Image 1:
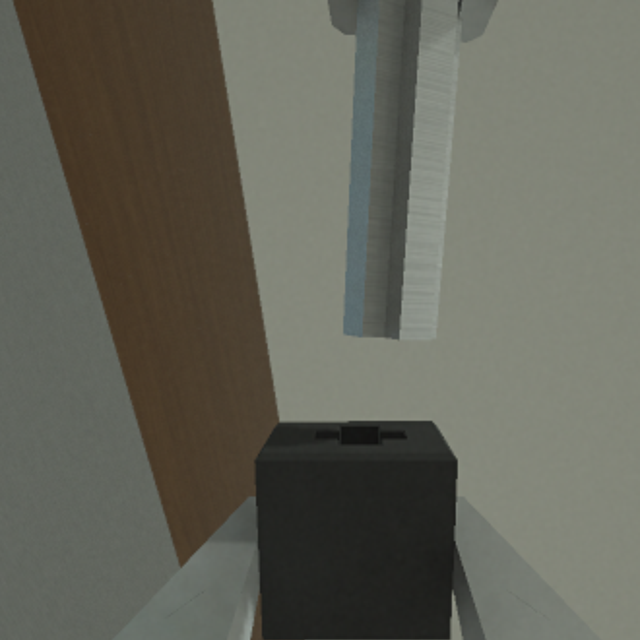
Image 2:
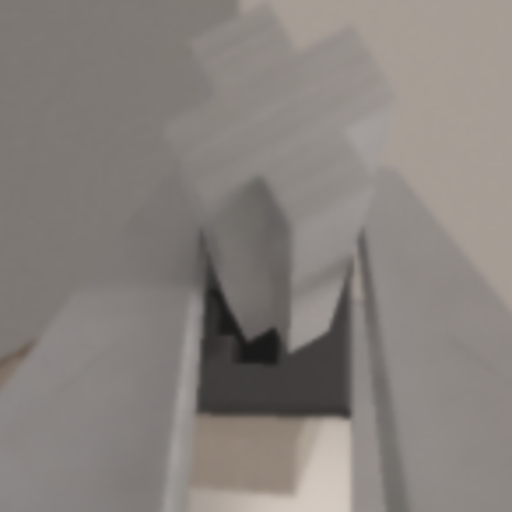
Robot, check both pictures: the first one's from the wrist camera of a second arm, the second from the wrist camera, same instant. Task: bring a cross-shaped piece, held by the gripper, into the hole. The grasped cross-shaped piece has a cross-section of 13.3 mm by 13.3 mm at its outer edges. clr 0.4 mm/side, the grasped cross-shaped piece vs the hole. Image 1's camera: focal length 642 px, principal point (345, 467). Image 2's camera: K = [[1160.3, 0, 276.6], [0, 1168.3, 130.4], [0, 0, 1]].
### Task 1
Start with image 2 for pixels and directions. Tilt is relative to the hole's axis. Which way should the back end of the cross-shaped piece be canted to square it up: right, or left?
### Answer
It should be canted left.

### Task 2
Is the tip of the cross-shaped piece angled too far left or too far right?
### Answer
Too far left

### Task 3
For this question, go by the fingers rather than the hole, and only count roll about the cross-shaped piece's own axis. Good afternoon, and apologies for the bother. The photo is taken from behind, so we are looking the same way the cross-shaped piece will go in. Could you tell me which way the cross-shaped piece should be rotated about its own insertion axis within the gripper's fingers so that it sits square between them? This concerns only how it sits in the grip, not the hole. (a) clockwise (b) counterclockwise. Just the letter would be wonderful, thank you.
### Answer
a

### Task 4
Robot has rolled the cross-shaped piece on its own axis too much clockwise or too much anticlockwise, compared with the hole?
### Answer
anticlockwise

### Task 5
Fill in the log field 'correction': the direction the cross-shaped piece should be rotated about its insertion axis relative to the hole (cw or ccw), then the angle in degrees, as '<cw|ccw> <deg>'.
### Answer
cw 31

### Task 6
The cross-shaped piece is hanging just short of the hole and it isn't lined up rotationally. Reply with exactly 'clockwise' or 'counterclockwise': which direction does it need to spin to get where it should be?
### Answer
clockwise

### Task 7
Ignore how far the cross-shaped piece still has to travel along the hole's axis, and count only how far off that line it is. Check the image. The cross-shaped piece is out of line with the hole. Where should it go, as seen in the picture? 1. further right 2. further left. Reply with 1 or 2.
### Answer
2
